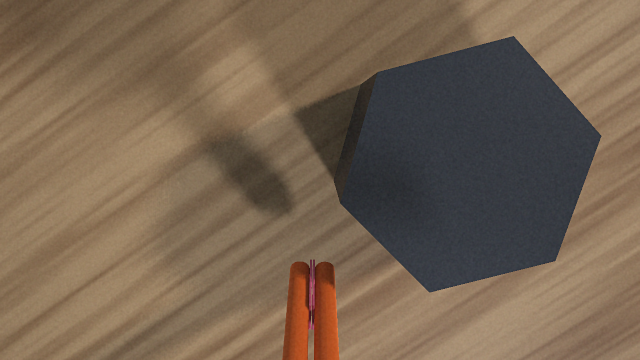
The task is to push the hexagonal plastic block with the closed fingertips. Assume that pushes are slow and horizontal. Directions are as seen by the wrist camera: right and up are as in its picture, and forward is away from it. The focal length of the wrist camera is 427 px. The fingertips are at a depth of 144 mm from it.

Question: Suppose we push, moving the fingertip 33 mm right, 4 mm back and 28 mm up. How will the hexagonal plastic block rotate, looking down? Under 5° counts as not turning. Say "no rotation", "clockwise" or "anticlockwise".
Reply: no rotation
